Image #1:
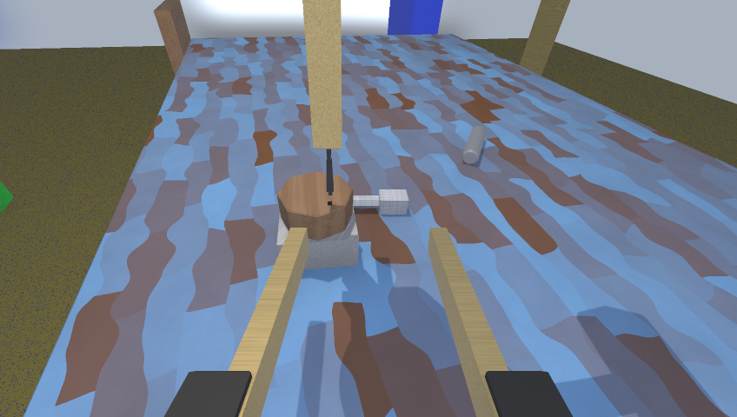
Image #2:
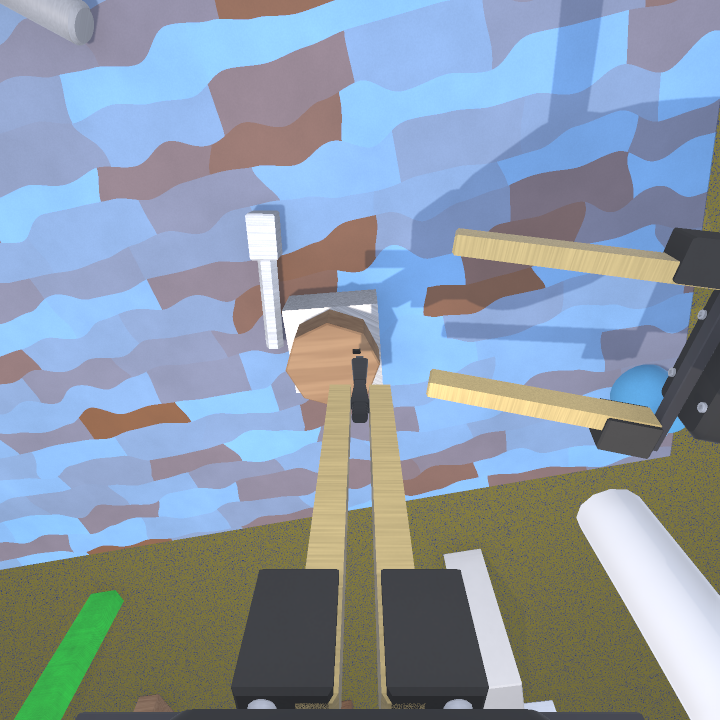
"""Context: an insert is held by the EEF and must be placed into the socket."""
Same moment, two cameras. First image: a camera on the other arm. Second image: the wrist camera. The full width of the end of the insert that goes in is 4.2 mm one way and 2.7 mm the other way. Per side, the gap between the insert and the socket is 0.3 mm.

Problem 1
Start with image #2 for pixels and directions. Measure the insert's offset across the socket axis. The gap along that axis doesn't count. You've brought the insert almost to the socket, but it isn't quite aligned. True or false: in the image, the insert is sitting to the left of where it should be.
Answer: False
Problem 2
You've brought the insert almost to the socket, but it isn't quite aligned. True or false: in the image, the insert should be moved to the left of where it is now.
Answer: True
